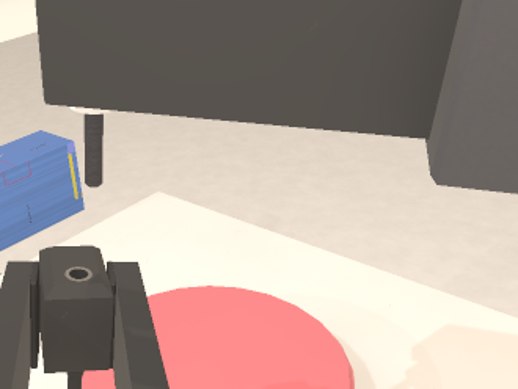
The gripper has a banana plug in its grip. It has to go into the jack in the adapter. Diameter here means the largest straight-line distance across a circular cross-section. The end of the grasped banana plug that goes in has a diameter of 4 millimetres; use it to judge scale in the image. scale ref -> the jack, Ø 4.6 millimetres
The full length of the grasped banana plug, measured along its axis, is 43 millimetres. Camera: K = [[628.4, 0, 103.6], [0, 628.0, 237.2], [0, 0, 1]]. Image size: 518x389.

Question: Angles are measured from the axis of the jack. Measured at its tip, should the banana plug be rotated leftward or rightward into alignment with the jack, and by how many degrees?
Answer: Leftward, 2°
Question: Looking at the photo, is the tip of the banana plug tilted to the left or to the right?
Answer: To the right.
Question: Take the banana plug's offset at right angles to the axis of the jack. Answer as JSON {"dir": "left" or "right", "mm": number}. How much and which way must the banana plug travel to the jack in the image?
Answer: {"dir": "left", "mm": 2.6}
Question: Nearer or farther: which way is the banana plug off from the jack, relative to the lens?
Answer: Farther
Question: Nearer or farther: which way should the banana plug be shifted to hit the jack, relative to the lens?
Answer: Nearer
